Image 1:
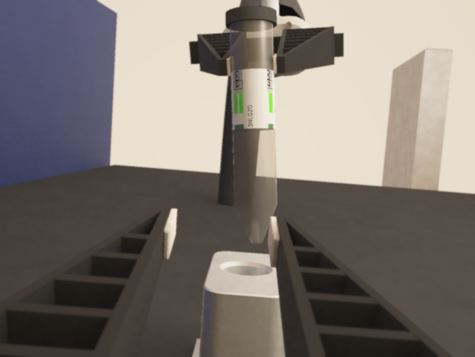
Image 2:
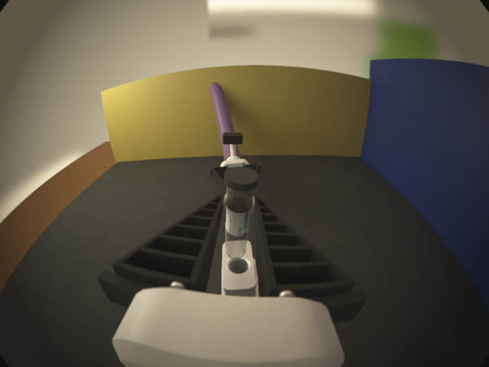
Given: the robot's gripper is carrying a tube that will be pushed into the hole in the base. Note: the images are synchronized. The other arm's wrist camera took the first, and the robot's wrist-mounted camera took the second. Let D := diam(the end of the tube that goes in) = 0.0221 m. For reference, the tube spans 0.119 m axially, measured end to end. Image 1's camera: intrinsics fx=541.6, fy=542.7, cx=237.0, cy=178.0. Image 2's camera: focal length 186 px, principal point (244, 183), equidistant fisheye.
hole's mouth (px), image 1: (246, 268)
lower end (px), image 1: (256, 242)
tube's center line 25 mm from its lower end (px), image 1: (255, 194)
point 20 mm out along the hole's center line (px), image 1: (249, 230)
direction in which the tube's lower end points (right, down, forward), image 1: [0.03, 1.00, 0.03]
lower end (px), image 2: (234, 260)
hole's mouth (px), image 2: (239, 265)
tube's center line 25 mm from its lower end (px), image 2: (235, 248)
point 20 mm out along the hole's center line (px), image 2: (238, 255)
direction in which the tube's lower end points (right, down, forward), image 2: [-0.08, 0.83, 0.55]
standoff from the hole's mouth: 13.4 mm
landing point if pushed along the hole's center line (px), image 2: (235, 266)
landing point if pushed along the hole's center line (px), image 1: (254, 268)

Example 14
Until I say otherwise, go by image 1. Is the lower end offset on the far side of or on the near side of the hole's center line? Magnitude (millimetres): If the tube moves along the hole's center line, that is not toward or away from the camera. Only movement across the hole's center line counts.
1.4 mm to the far side

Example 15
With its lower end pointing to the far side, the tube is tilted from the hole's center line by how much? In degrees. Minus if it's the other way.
-4

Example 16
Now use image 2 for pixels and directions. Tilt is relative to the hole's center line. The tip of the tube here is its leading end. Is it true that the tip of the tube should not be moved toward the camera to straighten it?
No
